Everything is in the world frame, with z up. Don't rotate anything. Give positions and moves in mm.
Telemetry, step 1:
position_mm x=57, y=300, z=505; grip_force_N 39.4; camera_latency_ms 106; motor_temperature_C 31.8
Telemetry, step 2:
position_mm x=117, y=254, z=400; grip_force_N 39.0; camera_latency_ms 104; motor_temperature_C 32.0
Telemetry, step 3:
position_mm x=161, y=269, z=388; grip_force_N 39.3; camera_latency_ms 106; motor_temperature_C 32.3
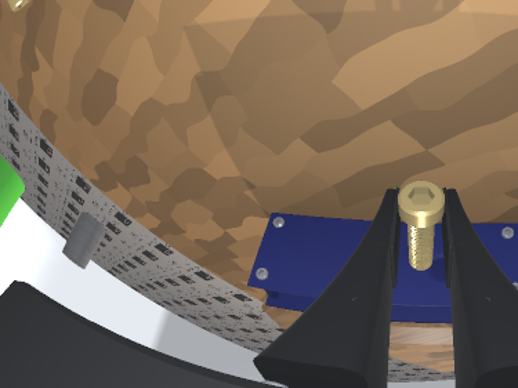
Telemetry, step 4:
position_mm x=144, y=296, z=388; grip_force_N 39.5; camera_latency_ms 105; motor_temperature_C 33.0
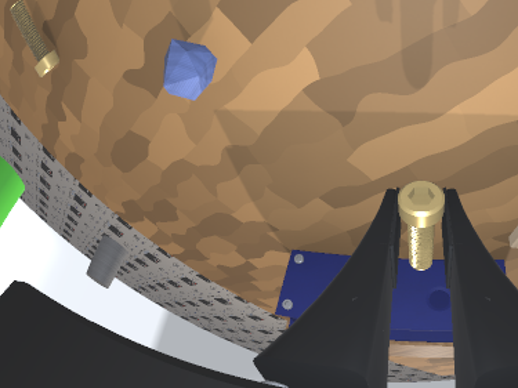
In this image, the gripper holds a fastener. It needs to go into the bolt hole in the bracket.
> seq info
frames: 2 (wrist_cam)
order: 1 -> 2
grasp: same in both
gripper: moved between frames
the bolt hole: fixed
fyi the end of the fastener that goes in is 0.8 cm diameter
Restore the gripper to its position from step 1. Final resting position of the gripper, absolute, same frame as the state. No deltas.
x=57, y=300, z=505
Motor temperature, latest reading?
33.0 C
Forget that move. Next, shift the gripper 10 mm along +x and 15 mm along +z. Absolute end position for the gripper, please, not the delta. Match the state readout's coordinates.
x=154, y=296, z=403
